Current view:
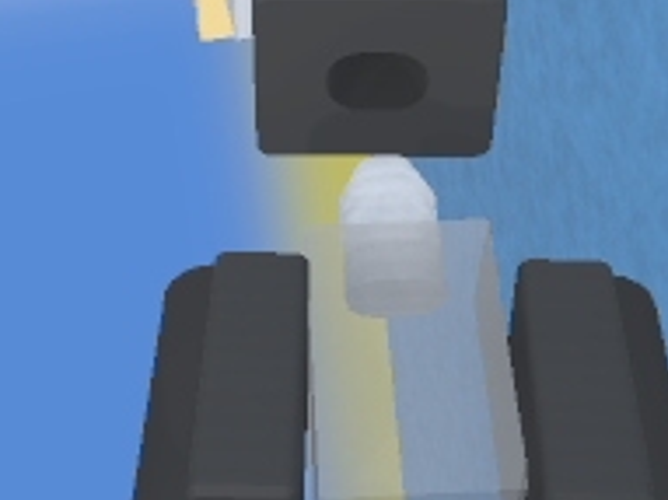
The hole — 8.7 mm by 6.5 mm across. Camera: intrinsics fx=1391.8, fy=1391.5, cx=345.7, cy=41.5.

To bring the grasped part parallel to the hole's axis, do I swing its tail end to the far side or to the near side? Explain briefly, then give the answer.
If it were straight, the grasped part would be seen about 46° from end-on
It's seen about 54° from end-on
Its tail end leans 54 - 46 = 8° to the far side, so its tip points to the near side
Final answer: Near side

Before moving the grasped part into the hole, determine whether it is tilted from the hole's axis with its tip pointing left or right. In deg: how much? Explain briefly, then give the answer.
Tip at [383, 167]
20 mm back along its center line: [406, 396]
If it were straight, that would be at [392, 375]
The difference has a component of 12.4 px right
At about 14.29 px/mm, that's 12.4 / 14.29 = 0.9 mm
Its tail end leans asin(0.9 / 20) = 3° that way, so its tip points left
Final answer: 3 deg left

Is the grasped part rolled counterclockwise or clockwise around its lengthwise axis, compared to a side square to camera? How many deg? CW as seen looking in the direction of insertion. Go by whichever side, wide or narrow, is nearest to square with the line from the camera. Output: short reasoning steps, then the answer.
Across its tip, its midline runs from [357, 168] to [410, 166]
Square to the camera, that would run from [357, 169] to [410, 164]
So it's rolled about 6° clockwise
Final answer: 6 deg clockwise

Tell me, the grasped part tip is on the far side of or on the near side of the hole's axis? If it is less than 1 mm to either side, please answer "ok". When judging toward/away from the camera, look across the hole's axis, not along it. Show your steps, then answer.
Tip at [383, 167], hole at [377, 82]
Gap along the axis ≈ 7.2 mm
Pushed straight in, it lands at [380, 105]
Its miss has a component of 23.2 px to the far side
Scale that way ≈ 8.78 px/mm
Offset = 23.2 / 8.78 = 2.6 mm
Final answer: Far side

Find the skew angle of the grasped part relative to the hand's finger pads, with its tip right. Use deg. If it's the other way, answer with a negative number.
-5
